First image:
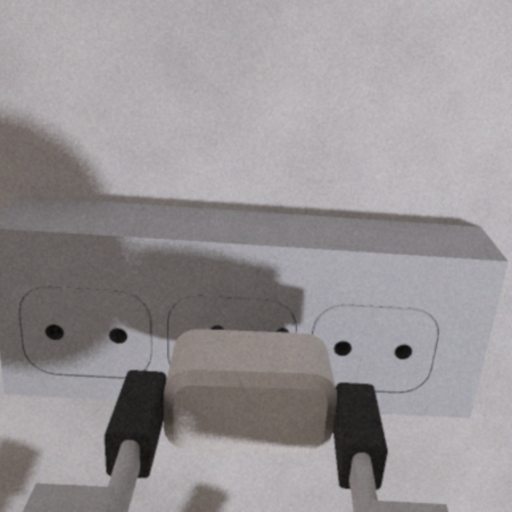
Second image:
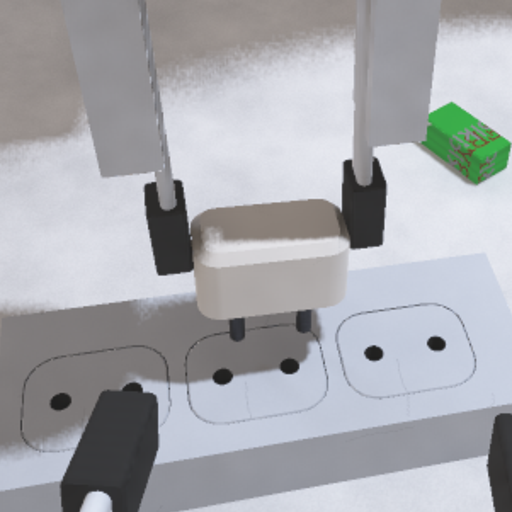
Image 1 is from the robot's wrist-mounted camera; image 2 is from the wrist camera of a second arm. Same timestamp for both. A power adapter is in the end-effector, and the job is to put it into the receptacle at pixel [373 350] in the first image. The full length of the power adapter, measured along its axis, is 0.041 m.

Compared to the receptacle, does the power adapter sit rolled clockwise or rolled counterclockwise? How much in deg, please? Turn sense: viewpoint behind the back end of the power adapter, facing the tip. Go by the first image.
0°

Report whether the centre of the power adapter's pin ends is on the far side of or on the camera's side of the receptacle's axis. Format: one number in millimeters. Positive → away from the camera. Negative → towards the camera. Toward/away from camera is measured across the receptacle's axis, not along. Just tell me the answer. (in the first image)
-14.9

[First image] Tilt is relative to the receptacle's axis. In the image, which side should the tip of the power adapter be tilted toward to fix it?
Right

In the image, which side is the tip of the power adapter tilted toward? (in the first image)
Left

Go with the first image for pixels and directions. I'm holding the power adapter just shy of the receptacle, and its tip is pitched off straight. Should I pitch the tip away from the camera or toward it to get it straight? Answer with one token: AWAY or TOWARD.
TOWARD

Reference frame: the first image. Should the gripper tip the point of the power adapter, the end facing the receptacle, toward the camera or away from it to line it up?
Toward the camera
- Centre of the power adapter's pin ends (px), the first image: (250, 332)
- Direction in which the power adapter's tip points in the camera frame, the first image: [-0.06, -0.35, 0.93]
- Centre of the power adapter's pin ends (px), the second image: (270, 332)
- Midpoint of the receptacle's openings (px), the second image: (405, 348)
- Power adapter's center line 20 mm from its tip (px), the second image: (270, 283)
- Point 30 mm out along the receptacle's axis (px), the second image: (413, 280)
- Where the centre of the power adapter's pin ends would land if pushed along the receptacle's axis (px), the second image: (271, 346)
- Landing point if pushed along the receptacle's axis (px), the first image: (250, 320)
